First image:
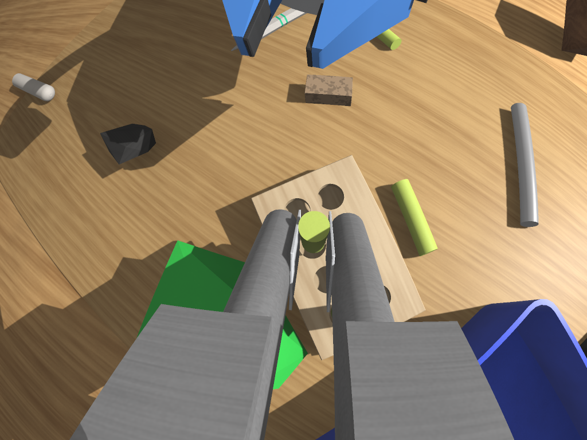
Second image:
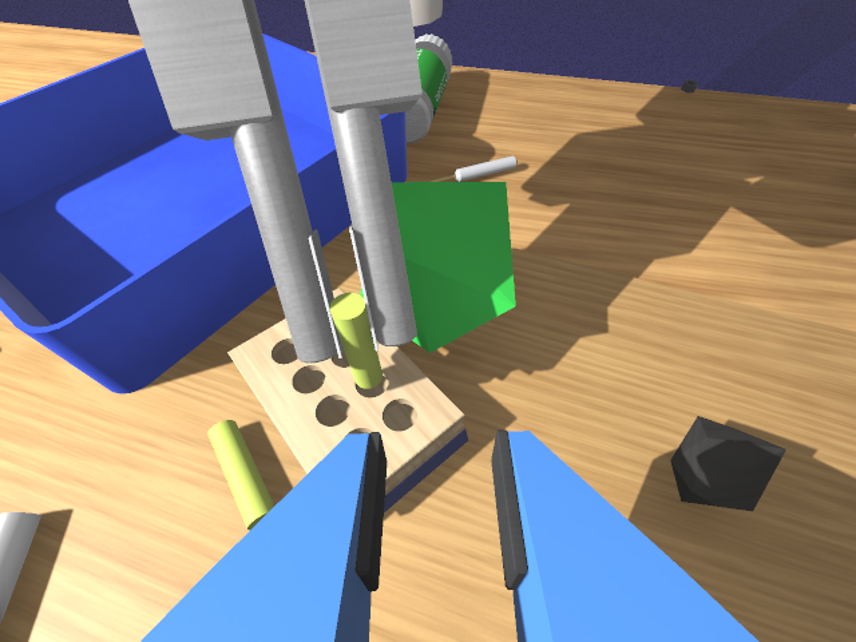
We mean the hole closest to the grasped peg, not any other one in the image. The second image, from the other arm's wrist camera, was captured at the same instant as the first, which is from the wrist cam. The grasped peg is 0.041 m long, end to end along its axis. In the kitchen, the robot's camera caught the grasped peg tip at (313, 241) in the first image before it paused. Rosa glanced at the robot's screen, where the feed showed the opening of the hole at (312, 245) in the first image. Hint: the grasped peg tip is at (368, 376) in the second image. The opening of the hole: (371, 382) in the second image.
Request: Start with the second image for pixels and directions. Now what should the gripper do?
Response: It's lined up and straight, so push it straight in.
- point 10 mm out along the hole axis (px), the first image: (312, 242)
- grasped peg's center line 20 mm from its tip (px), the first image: (313, 235)
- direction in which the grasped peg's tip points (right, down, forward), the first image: [0.06, 0.20, 0.98]
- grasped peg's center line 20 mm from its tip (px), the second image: (359, 345)
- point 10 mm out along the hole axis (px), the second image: (367, 369)
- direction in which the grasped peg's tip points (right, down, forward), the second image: [0.04, 0.60, 0.80]
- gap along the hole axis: 6 mm
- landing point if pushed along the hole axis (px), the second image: (371, 384)
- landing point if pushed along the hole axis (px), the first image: (313, 243)
